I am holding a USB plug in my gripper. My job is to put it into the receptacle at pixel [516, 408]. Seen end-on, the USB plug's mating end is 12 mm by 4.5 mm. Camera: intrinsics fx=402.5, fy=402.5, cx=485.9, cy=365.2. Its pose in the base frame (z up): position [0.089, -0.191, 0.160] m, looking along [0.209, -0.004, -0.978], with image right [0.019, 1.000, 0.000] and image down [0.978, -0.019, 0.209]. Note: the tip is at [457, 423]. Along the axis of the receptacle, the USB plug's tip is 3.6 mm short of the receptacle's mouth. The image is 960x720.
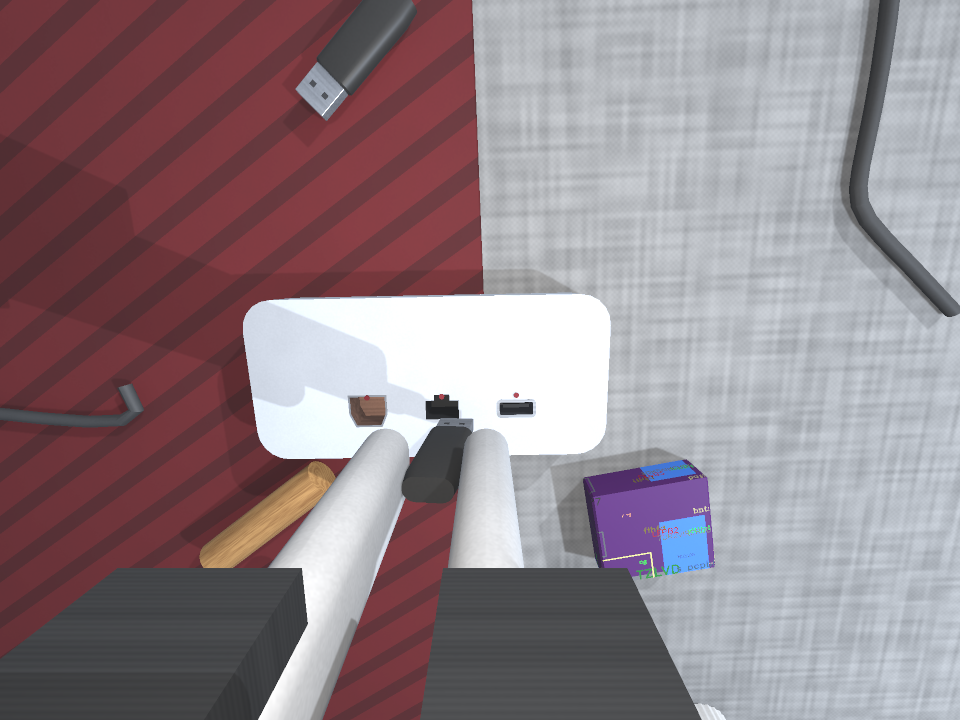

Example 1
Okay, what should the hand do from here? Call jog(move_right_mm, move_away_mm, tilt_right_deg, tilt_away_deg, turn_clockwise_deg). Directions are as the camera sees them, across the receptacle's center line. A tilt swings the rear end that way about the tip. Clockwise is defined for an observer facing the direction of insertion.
jog(21.7, -4.6, 5, 0, -1)

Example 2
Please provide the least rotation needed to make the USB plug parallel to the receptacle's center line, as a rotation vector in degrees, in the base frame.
[-5, 0, 0]

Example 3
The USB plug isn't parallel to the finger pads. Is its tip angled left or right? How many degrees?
Right, 4.9 deg

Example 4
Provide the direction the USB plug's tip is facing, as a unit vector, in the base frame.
[0.00, 0.09, -1.00]
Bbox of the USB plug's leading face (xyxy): [440, 417, 473, 430]
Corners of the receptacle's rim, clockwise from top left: [499, 402], [532, 402], [532, 414], [499, 415]
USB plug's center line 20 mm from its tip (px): [447, 446]
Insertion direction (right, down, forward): [0.00, -0.21, 0.98]
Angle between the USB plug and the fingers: 4.9 deg
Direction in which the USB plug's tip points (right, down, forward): [0.09, -0.21, 0.97]
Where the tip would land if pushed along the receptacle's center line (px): [457, 420]
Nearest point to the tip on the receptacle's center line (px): [517, 411]
